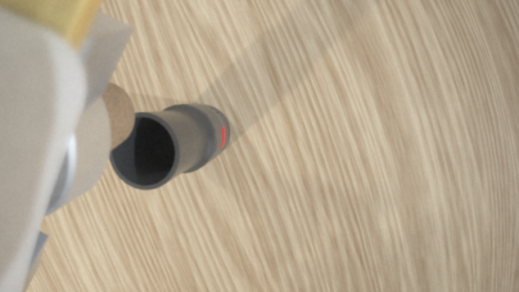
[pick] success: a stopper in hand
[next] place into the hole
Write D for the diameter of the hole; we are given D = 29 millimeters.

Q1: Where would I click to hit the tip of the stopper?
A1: (106, 114)

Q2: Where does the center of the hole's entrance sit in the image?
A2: (142, 151)

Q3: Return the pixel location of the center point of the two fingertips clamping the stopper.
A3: (60, 123)

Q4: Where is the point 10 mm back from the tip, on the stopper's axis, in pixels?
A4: (90, 118)

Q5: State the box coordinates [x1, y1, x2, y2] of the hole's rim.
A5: [112, 116, 174, 185]

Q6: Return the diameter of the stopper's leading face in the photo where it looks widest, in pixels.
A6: 64

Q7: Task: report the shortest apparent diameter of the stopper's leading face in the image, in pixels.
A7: 54

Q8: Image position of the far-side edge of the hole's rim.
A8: (112, 156)

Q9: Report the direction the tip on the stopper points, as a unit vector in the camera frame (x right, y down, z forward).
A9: [0.28, -0.18, 0.94]

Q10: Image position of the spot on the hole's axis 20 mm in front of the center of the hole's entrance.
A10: (119, 159)

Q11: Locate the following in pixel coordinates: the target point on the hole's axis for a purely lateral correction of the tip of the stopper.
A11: (116, 159)

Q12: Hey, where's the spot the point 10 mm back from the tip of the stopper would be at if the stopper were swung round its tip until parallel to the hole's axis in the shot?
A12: (90, 115)

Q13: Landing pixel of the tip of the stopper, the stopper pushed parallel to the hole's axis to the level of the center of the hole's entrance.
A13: (132, 112)

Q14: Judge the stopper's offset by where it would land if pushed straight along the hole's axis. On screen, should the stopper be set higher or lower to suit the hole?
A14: lower

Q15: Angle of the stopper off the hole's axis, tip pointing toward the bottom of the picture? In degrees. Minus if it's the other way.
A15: -6

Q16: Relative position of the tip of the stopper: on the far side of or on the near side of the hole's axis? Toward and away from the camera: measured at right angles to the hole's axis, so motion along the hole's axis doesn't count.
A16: far side

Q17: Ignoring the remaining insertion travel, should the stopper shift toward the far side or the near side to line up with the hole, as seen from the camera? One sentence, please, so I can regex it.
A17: It should shift toward the near side.

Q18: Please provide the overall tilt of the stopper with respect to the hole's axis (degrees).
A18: 6
